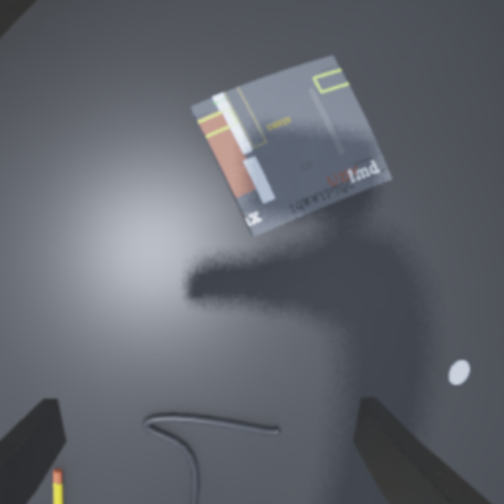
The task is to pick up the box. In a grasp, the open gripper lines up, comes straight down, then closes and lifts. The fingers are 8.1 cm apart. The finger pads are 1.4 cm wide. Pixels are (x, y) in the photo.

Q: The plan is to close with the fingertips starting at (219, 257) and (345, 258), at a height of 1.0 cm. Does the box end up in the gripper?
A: No.
